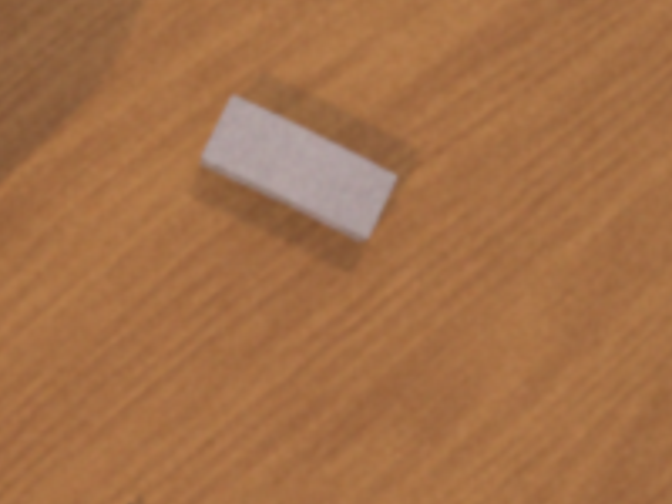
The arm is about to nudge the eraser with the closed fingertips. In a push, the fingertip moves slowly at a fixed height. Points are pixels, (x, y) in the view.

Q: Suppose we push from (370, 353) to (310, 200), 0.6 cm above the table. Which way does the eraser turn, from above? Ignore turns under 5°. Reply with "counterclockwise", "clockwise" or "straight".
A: counterclockwise
